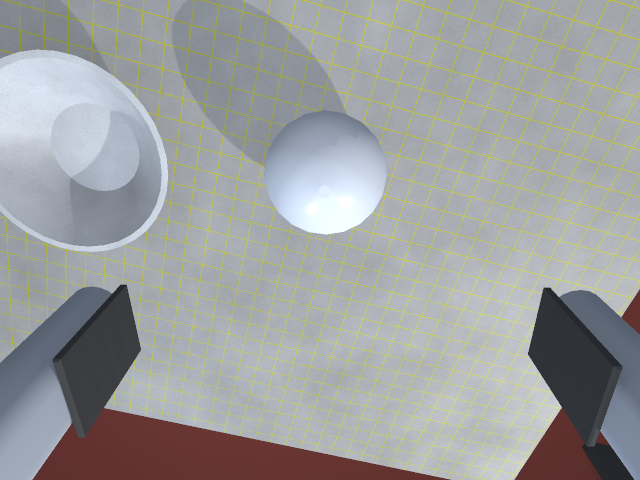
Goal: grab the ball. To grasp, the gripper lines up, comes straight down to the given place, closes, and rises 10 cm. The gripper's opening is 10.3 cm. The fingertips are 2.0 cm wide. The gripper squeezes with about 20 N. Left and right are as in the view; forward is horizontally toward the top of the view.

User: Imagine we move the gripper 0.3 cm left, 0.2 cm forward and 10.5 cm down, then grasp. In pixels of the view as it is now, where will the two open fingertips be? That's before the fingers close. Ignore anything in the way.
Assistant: [219, 190] and [433, 190]

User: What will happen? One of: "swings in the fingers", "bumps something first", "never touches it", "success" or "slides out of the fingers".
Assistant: slides out of the fingers

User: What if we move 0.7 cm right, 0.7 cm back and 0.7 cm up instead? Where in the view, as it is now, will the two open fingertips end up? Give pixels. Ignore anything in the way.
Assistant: [155, 357] and [570, 362]

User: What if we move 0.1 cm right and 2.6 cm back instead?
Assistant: [154, 394] and [518, 399]

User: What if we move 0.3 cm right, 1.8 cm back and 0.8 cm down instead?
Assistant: [168, 353] and [521, 357]

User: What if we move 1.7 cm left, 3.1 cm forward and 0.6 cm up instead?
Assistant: [21, 212] and [495, 213]

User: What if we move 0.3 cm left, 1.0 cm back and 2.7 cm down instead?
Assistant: [165, 295] and [482, 297]

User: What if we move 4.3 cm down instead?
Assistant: [186, 248] and [480, 249]
